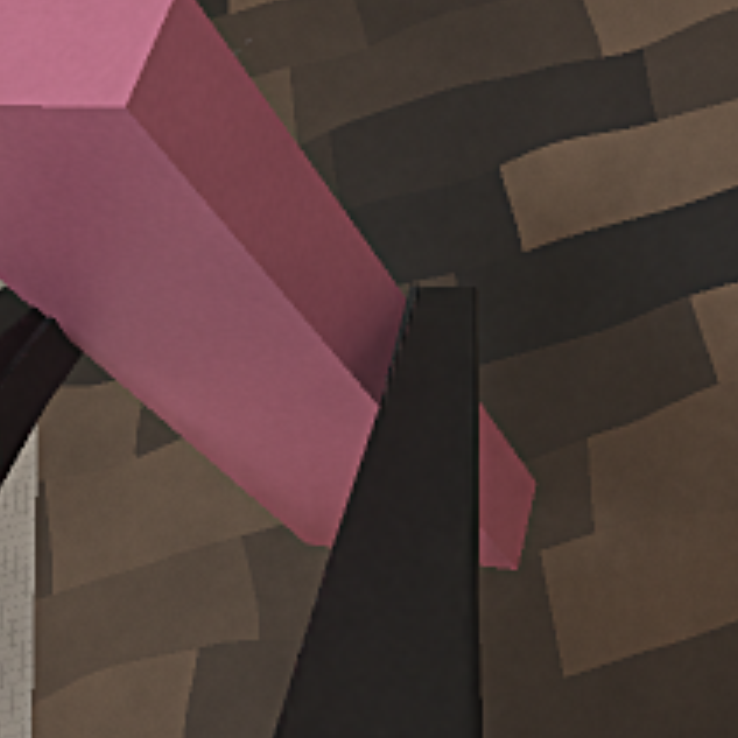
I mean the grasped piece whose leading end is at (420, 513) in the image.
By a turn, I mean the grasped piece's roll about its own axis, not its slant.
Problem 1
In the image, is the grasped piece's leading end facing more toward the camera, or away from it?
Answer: Away

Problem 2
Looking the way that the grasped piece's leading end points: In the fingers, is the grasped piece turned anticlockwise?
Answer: No
